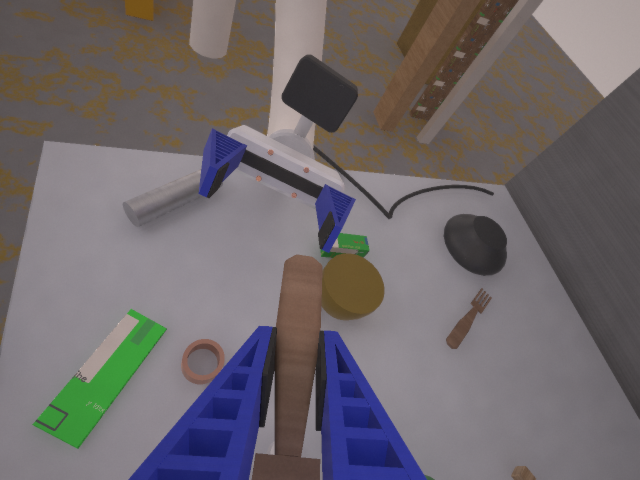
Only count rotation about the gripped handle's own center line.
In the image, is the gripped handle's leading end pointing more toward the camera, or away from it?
away
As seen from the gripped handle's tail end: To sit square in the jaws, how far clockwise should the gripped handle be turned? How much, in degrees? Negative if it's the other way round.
-6
